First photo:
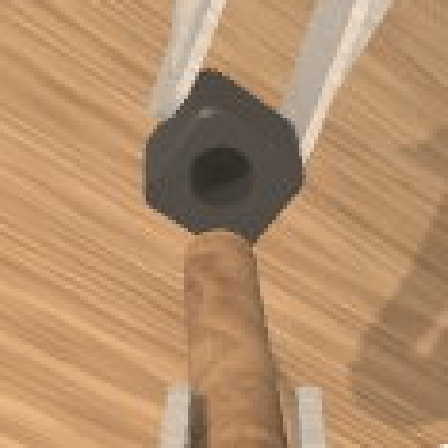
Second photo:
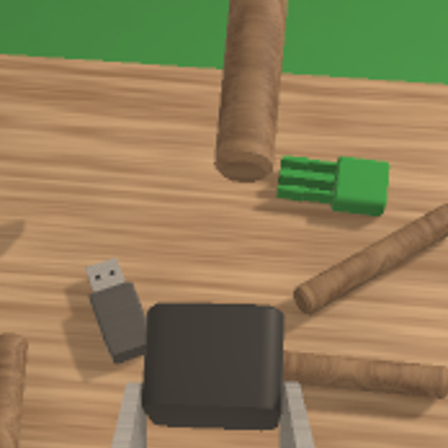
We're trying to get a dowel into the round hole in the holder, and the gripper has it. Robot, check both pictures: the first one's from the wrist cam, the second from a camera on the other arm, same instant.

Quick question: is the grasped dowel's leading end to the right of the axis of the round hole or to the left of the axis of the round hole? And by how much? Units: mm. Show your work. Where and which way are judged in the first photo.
Tip at (218, 259), round hole at (221, 177)
Gap along the axis ≈ 29.4 mm
Pushed straight in, it lands at (212, 172)
Its miss has a component of 8.9 px left
Scale that way ≈ 5.63 px/mm
Offset = 8.9 / 5.63 = 1.6 mm
Final answer: left, 1.6 mm

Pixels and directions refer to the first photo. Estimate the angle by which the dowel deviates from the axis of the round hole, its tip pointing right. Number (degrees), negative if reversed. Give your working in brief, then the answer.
Tip at (218, 259)
30 mm back along its center line: (230, 361)
If it were straight, that would be at (227, 378)
The difference has a component of 3.6 px right
At about 7.54 px/mm, that's 3.6 / 7.54 = 0.5 mm
Its back end leans asin(0.5 / 30) = 1° that way, so its tip points left
Final answer: -1

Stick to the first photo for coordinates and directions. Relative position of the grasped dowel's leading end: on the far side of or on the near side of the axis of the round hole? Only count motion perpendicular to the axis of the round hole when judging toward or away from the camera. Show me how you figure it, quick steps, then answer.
The first photo: tip at (218, 259), round hole at (221, 177)
The second photo: tip at (243, 172), round hole at (225, 321)
Let g be the gap along the axis, d the offset away from the first photo's camera, and s the offset to the right in the first photo
s ≈ -1.6 mm
In the first photo it looks 12.3 mm out along the axis: 0.46 g + 0.89 d + 0.01 s = 12.3
In the second photo it looks 27.9 mm out along the axis: 0.95 g - 0.25 d + 0.2 s = 27.9
Solving: g = 29.4 mm, d = -1.3 mm
Final answer: near side

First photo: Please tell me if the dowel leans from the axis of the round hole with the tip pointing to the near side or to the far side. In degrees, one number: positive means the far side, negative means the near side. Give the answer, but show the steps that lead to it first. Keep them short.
If it were straight, the dowel would be seen about 32° from end-on
It's seen about 26° from end-on
Its back end leans 32 - 26 = 6° to the near side, so its tip points to the far side
Final answer: 6

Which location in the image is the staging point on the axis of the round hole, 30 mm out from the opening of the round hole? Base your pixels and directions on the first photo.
(229, 267)

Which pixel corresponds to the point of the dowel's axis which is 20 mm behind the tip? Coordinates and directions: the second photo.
(252, 71)

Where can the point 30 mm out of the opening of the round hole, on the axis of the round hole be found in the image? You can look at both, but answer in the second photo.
(232, 169)

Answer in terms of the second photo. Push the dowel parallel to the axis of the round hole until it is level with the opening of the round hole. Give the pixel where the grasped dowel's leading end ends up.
(236, 321)

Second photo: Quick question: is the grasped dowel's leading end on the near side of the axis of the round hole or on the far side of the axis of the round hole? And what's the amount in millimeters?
0.0 mm
